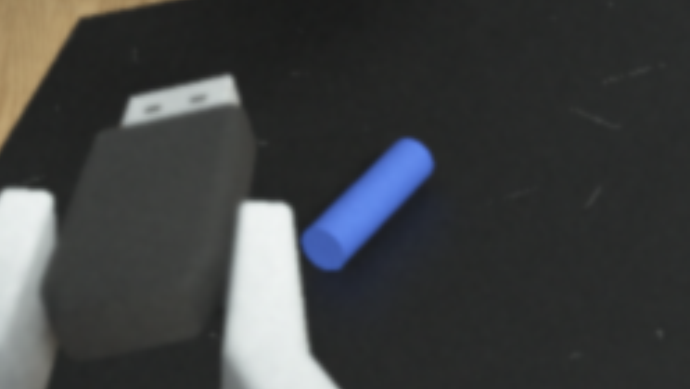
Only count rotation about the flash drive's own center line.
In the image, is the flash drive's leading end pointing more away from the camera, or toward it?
away
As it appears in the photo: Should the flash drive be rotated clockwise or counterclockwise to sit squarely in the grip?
clockwise
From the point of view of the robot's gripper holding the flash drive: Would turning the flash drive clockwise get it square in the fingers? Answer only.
yes
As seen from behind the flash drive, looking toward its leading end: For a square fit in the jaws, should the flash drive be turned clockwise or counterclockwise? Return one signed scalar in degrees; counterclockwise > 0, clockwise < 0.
-17
